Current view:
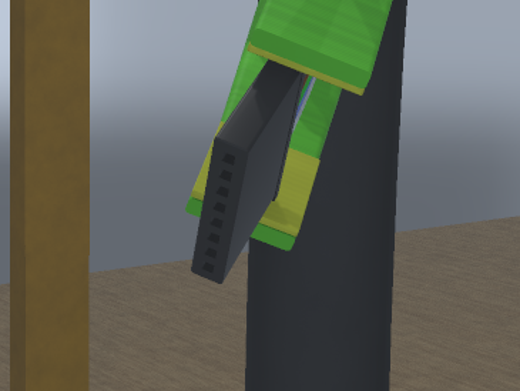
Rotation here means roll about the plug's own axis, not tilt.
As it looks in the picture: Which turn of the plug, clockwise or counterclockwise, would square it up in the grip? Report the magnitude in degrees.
Clockwise, 7 degrees

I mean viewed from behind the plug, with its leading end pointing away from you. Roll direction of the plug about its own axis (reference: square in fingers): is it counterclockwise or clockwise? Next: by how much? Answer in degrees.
Clockwise, 7 degrees

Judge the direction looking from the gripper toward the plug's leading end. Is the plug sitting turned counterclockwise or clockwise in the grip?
Clockwise

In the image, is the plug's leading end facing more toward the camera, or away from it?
Toward

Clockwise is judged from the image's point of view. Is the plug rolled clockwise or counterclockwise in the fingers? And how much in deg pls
Counterclockwise, 7 degrees
